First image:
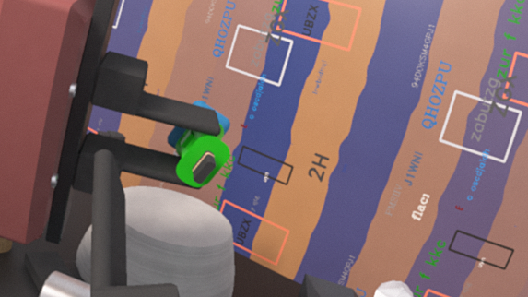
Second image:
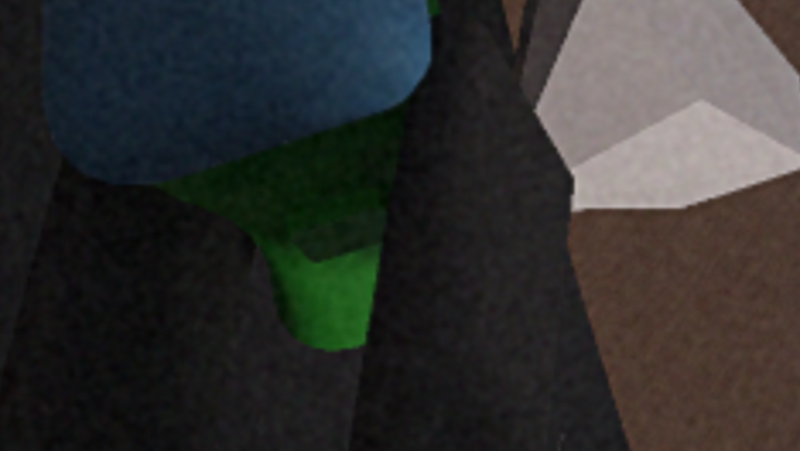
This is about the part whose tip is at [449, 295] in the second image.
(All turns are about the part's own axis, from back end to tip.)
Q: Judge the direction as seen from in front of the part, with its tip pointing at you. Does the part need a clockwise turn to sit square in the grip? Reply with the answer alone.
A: no
